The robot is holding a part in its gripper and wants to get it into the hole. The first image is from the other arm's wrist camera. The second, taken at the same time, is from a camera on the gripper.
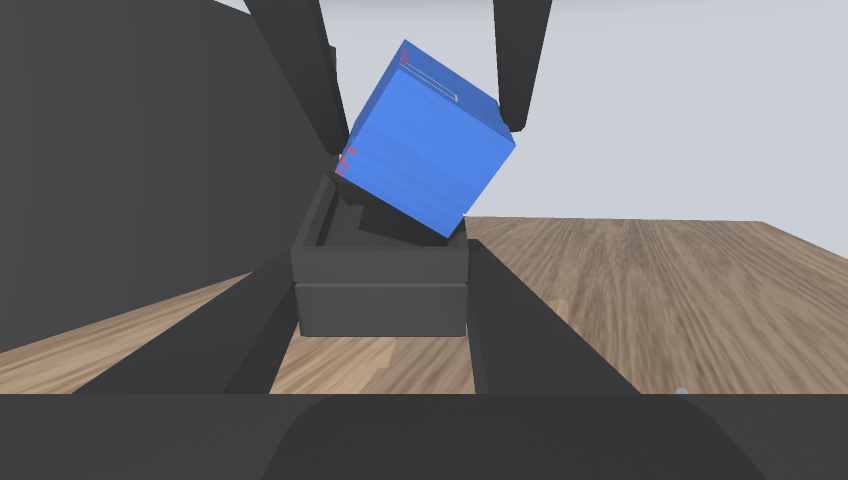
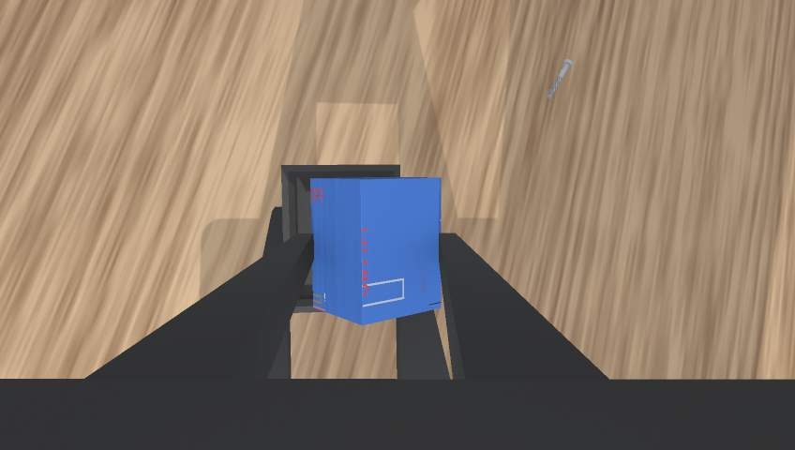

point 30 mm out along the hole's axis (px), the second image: (343, 252)
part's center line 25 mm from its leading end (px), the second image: (401, 247)
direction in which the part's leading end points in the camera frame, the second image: [-0.64, -0.07, 0.77]
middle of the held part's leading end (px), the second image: (351, 239)
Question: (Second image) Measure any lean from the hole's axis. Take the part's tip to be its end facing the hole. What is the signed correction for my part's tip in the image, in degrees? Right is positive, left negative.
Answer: 33°
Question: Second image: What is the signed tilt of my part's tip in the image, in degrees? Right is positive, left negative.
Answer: -33°
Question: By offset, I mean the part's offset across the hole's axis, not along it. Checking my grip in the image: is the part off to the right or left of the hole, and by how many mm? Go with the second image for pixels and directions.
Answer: Right, 2.8 mm
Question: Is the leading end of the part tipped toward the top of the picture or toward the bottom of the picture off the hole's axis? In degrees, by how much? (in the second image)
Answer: 0°
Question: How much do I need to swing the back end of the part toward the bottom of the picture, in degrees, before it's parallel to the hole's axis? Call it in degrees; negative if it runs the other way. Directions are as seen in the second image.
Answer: 0
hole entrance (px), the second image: (342, 239)
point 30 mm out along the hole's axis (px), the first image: (382, 87)
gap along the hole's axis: 0.81 cm
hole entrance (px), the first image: (386, 205)
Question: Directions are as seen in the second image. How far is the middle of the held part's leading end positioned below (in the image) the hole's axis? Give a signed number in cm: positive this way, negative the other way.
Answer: -0.08
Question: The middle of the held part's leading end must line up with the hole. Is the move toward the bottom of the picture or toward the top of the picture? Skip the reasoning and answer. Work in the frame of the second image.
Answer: down
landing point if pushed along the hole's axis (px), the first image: (397, 204)
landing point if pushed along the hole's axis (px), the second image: (350, 236)
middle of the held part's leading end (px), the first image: (396, 174)
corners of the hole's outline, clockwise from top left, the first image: (337, 176), (444, 176), (449, 242), (312, 242)
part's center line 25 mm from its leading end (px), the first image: (452, 90)
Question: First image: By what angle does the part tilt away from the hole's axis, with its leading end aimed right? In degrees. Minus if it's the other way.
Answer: -33
